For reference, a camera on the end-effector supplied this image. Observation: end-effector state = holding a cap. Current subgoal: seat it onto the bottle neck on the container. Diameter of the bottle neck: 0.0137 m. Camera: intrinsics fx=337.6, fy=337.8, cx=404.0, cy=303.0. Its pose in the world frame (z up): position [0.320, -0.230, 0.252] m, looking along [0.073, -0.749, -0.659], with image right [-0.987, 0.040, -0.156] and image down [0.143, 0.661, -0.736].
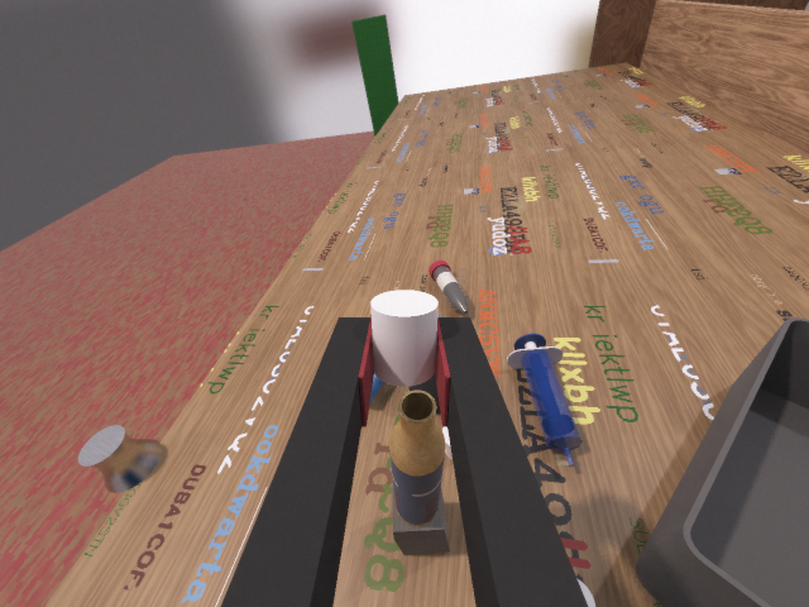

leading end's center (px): (404, 368)
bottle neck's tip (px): (417, 405)
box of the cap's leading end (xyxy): [373, 351, 435, 387]
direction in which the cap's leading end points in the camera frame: [0.00, 0.92, 0.40]
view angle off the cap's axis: 56°
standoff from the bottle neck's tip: 21.7 mm
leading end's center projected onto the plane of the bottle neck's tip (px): (405, 405)
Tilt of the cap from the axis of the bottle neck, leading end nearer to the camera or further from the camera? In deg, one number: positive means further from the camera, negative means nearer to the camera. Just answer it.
-18
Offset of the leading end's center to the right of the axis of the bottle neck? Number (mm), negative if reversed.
-4.2
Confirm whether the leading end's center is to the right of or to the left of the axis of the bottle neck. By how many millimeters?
left, 4.2 mm
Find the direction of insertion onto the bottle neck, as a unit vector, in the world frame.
[0.13, 0.00, -0.99]
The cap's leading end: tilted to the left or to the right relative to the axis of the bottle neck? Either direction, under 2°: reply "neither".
neither
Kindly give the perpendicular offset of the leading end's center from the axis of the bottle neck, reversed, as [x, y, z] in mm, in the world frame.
[-4.2, 0.4, -0.6]
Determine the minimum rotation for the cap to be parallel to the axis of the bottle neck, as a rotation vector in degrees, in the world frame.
[-18, 2, -2]
